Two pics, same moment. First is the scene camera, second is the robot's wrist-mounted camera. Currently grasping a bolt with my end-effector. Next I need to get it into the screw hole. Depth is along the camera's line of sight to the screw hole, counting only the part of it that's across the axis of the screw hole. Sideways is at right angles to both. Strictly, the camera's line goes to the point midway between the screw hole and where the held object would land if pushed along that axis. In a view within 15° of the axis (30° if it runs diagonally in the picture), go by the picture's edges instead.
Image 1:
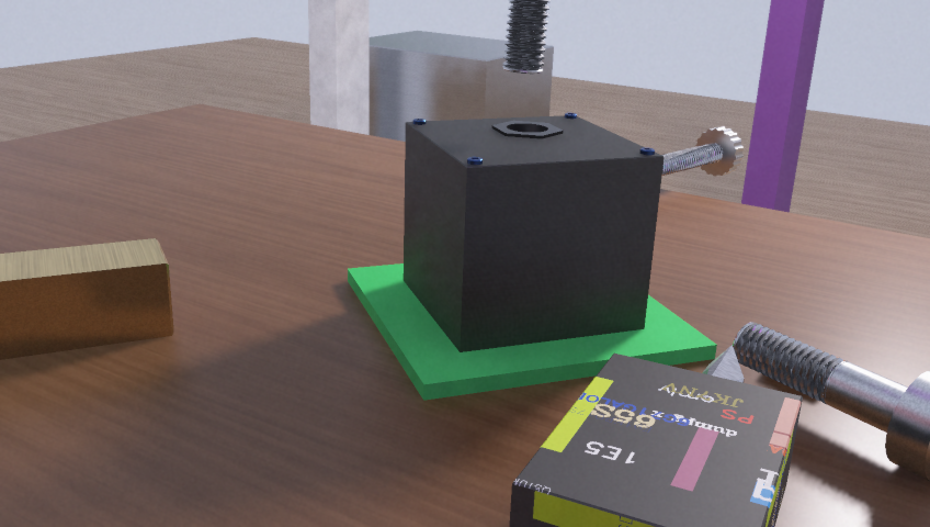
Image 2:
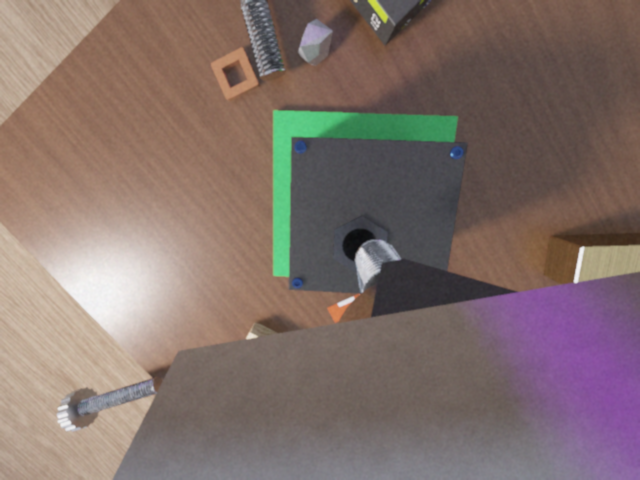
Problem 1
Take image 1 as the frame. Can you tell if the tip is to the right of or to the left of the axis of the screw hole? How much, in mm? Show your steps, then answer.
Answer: Tip at (522, 70), screw hole at (527, 127)
Gap along the axis ≈ 28.1 mm
Pushed straight in, it lands at (519, 128)
Its miss has a component of 8.0 px to the left
Scale that way ≈ 2.06 px/mm
Offset = 8.0 / 2.06 = 3.9 mm
Final answer: Left, 3.9 mm
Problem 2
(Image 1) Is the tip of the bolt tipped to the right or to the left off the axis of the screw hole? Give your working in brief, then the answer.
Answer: Tip at (522, 70)
30 mm back along its center line: (529, 5)
If it were straight, that would be at (526, 4)
The difference has a component of 2.6 px to the right
At about 2.17 px/mm, that's 2.6 / 2.17 = 1.2 mm
Its tail end leans asin(1.2 / 30) = 2° that way, so its tip points to the left
Final answer: Left
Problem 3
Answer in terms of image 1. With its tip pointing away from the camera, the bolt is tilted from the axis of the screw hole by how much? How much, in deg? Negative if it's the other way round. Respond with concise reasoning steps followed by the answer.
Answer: If it were straight, the bolt would be seen about 81° from end-on
It's seen about 81° from end-on
Its tail end leans 81 - 81 = 0°
Final answer: 0
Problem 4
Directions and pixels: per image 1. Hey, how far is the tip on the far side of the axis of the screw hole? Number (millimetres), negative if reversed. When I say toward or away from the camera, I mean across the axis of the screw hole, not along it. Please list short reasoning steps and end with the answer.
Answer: Image 1: tip at (522, 70), screw hole at (527, 127)
Image 2: tip at (375, 258), screw hole at (359, 245)
Let g be the gap along the axis, d the offset away from image 1's camera, and s the offset to the right in image 1
s ≈ -3.9 mm
In image 1 it looks 26.8 mm out along the axis: 0.98 g + 0.21 d = 26.8
In image 2 it looks 5.1 mm across the axis (right is positive): -0.73 d - 0.68 s = 5.1
Solving: g = 28.1 mm, d = -3.4 mm
Final answer: -3.4
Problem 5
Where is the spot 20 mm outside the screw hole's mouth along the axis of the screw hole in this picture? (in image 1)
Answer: (529, 86)
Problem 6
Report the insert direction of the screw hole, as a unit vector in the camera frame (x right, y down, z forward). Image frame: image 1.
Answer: [-0.04, 0.94, 0.35]
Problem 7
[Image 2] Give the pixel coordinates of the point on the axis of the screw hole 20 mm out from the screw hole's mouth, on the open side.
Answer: (363, 255)
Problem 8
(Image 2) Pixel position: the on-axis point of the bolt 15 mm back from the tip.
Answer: (379, 268)
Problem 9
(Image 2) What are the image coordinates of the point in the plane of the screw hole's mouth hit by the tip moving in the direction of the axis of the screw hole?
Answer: (368, 243)
